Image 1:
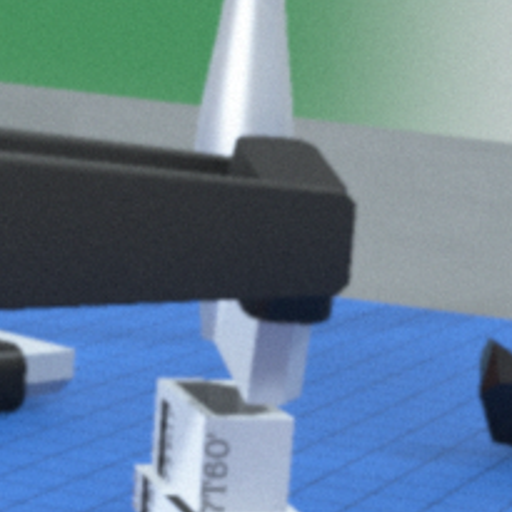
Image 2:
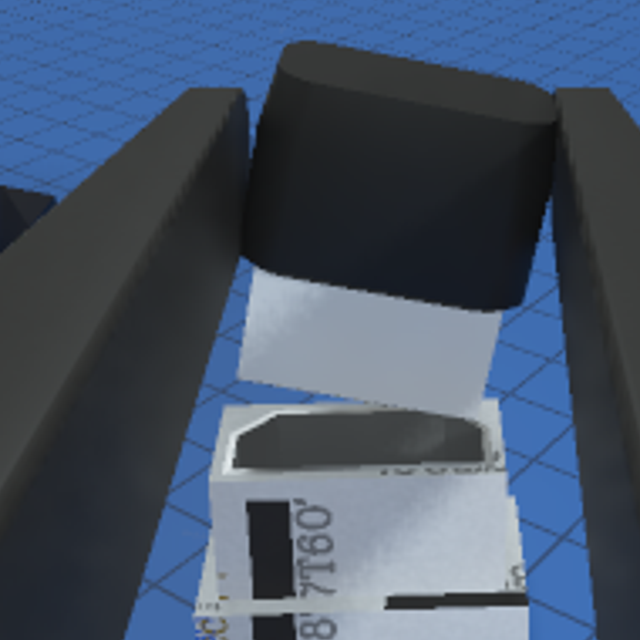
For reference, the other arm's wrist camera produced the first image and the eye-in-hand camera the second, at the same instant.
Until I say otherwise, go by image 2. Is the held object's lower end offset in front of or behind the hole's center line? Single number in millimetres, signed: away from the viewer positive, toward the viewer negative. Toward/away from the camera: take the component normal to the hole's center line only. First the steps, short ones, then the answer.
Image 2: leading end at (360, 378), hole at (360, 438)
Image 1: leading end at (258, 373), hole at (223, 398)
Let g be the gap along the axis, d the offset away from image 2's camera, and s the offset to the right in image 2
s ≈ 0.3 mm
In image 2 it looks 5.5 mm out along the axis: 0.83 g + 0.56 d = 5.5
In image 1 it looks 4.5 mm across the axis (right is positive): 0.95 d + 0.32 s = 4.5
Solving: g = 3.5 mm, d = 4.6 mm
Answer: 4.6

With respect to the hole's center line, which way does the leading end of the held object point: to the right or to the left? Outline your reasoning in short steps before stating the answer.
Leading end at (360, 378)
30 mm back along its center line: (419, 83)
If it were straight, that would be at (349, 78)
The difference has a component of 70.2 px to the right
At about 11.64 px/mm, that's 70.2 / 11.64 = 6.0 mm
Its back end leans asin(6.0 / 30) = 12° that way, so its leading end points to the left
Answer: left

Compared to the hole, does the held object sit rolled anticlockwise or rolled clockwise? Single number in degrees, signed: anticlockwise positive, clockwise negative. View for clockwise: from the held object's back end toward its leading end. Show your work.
Across its leading end, its midline runs from (243, 358) to (476, 399)
Matched to the hole, that would run from (242, 361) to (476, 396)
So it's rolled about 3° clockwise
Answer: -3

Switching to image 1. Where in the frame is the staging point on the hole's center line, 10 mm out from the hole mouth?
(228, 326)

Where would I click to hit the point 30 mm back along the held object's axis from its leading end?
(289, 164)

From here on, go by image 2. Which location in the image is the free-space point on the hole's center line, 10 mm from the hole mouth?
(356, 344)

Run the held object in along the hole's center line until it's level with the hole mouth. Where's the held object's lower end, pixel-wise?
(361, 410)

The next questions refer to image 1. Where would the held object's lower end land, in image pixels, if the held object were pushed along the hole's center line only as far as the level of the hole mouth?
(256, 399)

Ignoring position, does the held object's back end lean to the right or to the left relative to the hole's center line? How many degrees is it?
right, 4°
